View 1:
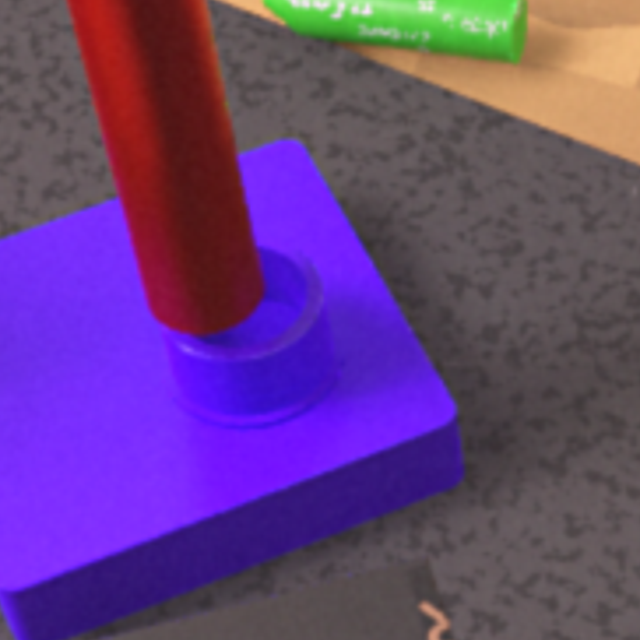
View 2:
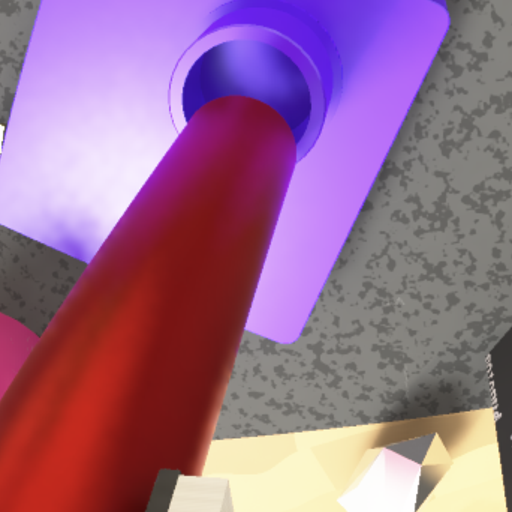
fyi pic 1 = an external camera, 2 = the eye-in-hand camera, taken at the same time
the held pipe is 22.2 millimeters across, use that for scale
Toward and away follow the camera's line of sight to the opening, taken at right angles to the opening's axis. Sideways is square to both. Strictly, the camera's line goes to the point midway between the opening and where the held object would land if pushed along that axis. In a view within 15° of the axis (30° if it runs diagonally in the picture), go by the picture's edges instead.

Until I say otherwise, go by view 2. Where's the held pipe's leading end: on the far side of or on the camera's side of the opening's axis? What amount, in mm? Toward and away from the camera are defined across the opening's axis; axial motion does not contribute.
6.3 mm to the far side

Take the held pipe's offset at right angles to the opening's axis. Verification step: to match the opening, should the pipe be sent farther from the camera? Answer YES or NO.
NO

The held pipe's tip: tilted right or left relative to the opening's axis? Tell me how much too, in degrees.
0°
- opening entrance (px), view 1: (239, 295)
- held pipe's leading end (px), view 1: (205, 290)
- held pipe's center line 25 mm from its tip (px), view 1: (183, 195)
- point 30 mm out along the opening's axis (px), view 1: (214, 183)
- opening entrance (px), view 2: (245, 103)
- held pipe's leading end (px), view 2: (238, 151)
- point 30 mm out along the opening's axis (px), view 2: (212, 162)
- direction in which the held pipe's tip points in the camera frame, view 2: [0.00, -0.39, 0.92]
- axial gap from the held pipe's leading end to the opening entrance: 7.3 mm
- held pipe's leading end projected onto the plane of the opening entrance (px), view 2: (245, 138)
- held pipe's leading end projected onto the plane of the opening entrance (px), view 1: (211, 316)
